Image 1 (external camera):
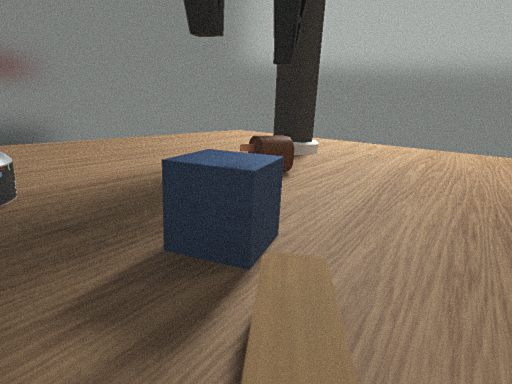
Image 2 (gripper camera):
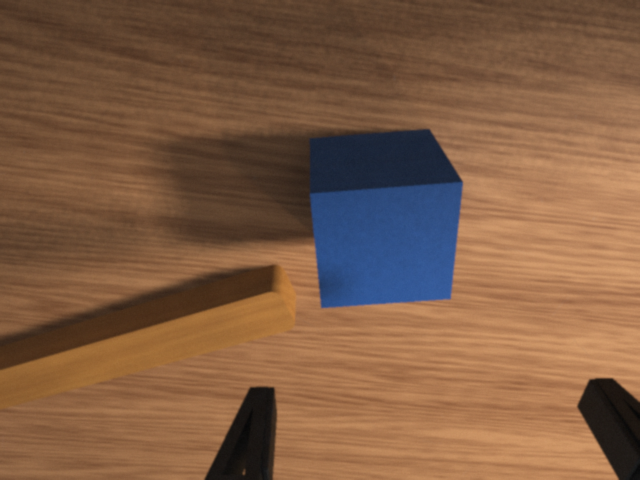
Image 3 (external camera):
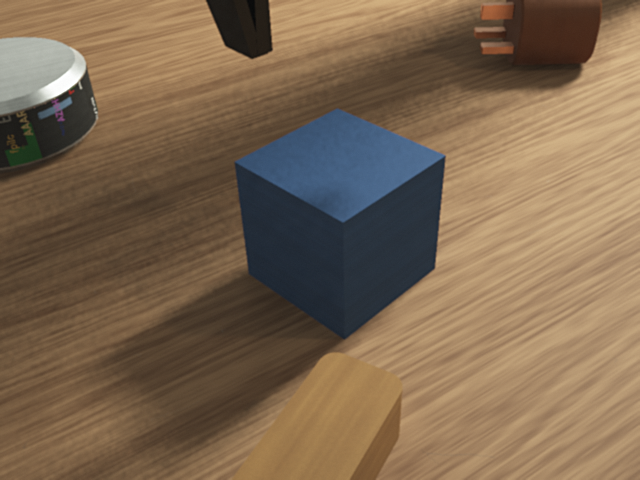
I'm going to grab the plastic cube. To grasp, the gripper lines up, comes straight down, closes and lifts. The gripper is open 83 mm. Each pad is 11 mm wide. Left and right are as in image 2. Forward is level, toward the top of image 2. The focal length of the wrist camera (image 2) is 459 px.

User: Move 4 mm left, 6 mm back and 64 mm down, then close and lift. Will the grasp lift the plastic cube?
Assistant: Yes

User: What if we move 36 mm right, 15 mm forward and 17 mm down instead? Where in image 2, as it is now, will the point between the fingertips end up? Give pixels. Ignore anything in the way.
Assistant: (549, 309)

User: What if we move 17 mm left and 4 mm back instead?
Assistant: (367, 406)

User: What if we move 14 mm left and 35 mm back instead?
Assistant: (369, 470)

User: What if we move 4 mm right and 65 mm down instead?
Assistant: (402, 257)

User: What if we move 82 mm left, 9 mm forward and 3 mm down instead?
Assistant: (121, 368)

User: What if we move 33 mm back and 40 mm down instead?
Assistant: (395, 365)

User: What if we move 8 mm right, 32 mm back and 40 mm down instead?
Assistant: (417, 363)
